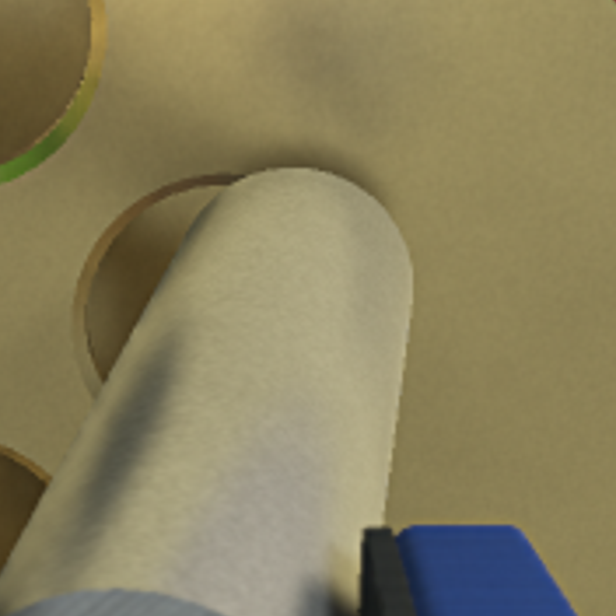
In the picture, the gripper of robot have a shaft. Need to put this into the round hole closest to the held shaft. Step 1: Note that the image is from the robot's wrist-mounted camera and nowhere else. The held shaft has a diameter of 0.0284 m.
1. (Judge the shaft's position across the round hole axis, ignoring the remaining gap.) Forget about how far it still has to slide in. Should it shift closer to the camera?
No

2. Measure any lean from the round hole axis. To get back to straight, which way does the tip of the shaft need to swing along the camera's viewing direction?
Toward the camera

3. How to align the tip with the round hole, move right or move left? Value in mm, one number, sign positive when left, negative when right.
+9.1

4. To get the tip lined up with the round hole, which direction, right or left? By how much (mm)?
left, 9.1 mm

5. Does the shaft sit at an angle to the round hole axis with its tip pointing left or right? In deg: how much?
right, 8.9°

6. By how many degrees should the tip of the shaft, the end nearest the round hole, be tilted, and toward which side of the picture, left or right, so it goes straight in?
8.9° to the left
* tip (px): [293, 288]
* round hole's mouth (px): [223, 326]
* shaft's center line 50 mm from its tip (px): [245, 435]
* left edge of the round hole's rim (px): [88, 350]
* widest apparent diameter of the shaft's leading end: 238 px
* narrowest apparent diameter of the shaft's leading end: 232 px
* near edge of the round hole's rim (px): [199, 190]
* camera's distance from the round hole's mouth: 24.2 cm
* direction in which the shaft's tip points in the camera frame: [0.15, -0.46, 0.87]
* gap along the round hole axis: 5.6 mm
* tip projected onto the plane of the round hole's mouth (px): [290, 274]
